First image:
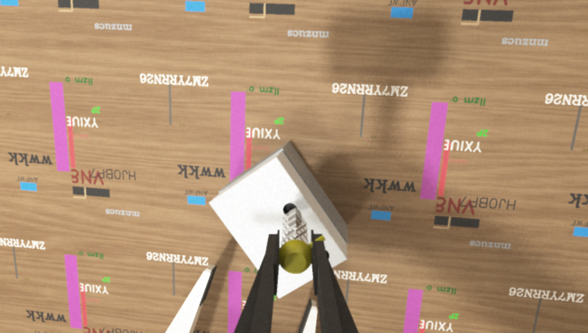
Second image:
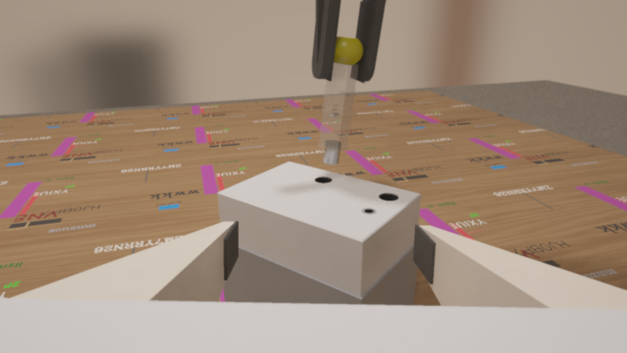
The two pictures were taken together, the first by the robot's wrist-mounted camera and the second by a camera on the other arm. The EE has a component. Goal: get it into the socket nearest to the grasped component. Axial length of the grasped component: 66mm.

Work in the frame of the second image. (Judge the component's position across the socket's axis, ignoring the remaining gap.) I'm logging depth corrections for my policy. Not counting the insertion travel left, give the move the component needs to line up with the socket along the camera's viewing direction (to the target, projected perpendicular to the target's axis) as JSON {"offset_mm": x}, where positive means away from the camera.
{"offset_mm": -1.6}
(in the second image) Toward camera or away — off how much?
1.6 mm away from the camera.
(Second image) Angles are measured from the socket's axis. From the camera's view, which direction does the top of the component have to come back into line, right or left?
Left
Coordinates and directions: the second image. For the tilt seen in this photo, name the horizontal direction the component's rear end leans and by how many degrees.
Right, 6°
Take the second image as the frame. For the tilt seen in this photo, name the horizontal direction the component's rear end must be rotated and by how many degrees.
Left, 6°
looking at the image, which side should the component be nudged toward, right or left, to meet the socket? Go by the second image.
left
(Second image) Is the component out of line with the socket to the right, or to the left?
right
